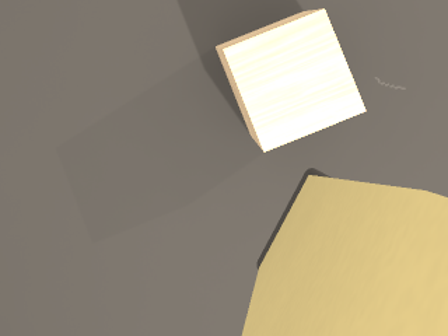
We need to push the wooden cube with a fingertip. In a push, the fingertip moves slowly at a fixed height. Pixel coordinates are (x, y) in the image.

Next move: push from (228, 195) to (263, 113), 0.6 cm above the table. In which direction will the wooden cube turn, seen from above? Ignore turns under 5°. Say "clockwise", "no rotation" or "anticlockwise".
no rotation

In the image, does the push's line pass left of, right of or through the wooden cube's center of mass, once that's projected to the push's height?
Through it

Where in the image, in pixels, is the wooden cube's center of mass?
(285, 76)
